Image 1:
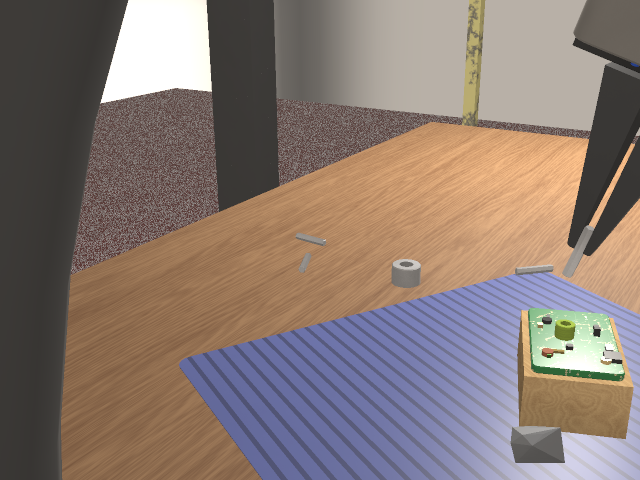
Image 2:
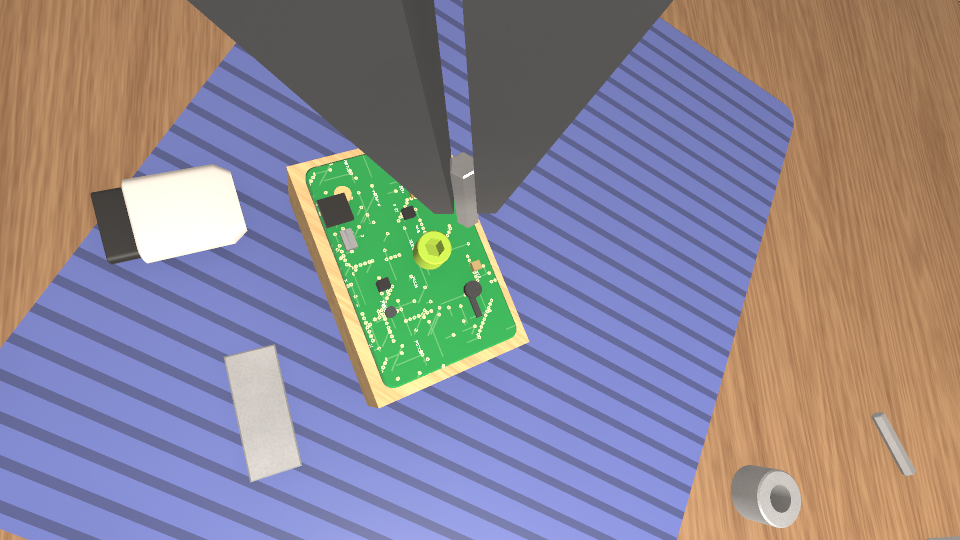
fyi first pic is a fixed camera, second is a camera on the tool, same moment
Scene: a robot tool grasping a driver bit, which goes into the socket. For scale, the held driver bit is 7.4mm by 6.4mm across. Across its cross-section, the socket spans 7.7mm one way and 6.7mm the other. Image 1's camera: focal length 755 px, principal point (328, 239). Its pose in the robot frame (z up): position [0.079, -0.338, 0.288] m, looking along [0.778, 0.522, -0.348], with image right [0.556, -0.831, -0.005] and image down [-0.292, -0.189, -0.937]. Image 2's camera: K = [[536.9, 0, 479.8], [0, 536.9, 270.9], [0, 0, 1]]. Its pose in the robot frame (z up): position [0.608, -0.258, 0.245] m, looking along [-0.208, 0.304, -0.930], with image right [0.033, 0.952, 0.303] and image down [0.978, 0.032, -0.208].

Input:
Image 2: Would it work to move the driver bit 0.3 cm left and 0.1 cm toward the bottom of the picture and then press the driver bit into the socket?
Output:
No. Swing the driver bit's upper end 18 deg right, pivoting on its tip. Turn it 23 deg counterclockwise, as seen from its upper end. Then make that move, and guide it straight in.
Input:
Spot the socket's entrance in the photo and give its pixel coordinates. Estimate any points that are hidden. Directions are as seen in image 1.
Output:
(565, 323)
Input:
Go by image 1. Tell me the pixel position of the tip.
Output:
(567, 274)
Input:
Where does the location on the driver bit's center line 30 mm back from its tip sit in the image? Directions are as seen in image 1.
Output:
(585, 238)
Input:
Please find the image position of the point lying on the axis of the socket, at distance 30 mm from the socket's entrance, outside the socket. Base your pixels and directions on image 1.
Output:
(570, 283)
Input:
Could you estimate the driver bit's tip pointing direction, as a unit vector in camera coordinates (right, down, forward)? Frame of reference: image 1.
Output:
[-0.23, 0.82, 0.53]
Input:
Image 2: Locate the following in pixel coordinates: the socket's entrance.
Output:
(434, 247)
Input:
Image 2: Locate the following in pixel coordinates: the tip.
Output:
(468, 217)
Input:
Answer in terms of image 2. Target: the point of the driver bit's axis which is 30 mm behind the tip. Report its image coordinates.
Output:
(464, 177)
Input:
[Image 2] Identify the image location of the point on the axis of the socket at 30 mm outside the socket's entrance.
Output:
(455, 223)
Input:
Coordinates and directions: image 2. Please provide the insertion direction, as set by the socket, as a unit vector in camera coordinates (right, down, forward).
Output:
[-0.30, 0.21, 0.93]
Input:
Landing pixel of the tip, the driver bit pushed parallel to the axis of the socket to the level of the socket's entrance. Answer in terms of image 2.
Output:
(441, 245)
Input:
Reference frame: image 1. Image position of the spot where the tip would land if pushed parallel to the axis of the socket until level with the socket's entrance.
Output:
(561, 322)
